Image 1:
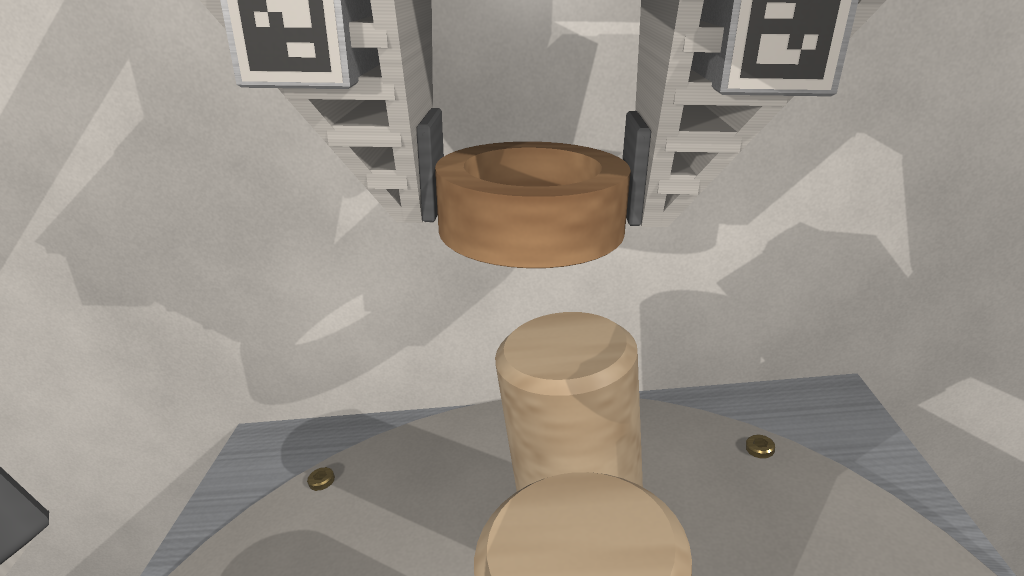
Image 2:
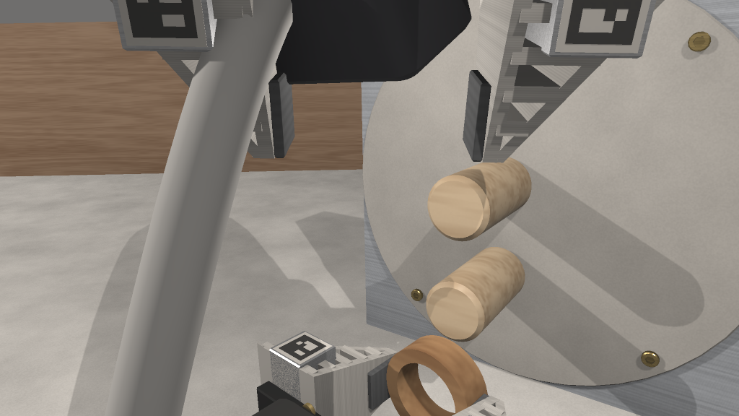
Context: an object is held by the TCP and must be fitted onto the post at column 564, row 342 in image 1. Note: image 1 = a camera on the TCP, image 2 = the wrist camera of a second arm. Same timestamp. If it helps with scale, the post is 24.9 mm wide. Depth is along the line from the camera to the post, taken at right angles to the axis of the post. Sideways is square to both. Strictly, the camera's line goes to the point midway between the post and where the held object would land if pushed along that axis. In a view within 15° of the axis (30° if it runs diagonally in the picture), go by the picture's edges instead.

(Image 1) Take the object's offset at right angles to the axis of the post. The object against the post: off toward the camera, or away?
away

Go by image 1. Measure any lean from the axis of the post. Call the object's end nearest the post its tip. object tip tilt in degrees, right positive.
-7

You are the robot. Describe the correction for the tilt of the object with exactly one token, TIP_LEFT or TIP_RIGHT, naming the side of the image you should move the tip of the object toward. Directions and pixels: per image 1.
TIP_RIGHT

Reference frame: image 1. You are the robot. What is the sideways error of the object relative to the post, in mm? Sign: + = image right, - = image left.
-3.7 mm

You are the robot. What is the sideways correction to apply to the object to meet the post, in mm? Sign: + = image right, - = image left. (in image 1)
+3.7 mm

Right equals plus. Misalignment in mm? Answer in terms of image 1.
-3.7 mm
